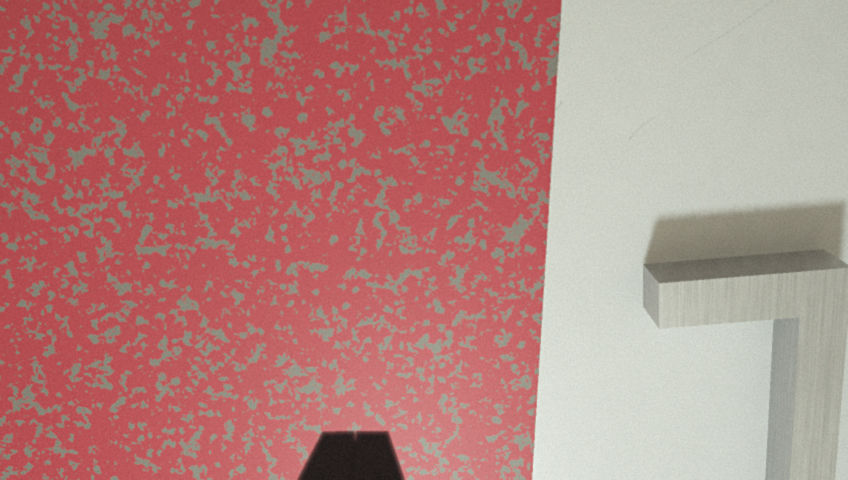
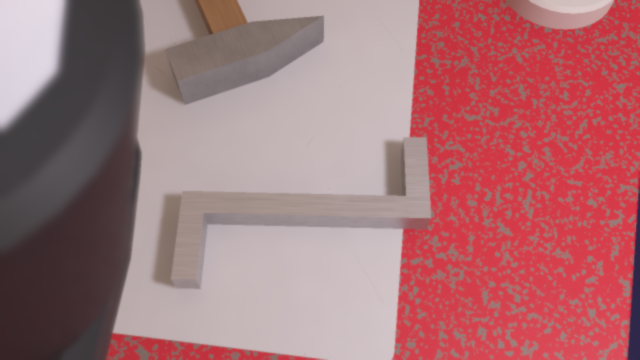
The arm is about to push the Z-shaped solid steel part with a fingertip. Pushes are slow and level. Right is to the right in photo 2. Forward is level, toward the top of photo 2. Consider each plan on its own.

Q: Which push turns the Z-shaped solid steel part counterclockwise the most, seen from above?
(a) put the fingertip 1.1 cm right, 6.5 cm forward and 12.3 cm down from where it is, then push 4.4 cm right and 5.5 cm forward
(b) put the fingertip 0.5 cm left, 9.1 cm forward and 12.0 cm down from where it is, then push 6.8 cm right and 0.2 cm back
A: (b)
